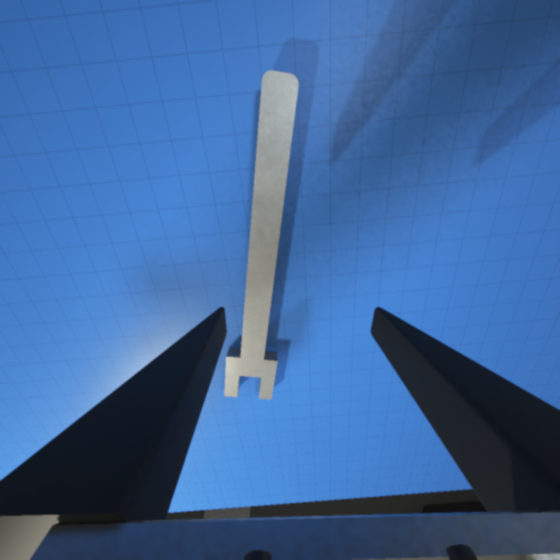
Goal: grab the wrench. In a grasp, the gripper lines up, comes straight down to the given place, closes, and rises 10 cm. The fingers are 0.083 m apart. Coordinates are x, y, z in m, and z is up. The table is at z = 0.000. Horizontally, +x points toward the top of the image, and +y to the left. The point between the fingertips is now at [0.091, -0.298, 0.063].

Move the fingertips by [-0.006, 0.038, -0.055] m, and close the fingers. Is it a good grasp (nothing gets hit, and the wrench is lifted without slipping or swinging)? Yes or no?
Yes

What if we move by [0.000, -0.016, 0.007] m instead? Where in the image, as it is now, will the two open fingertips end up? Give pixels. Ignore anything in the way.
[254, 326] and [407, 326]

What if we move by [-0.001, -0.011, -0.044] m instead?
[253, 289] and [362, 289]

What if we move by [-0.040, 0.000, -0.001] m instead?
[232, 374] and [362, 373]

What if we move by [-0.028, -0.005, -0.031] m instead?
[244, 329] and [356, 329]
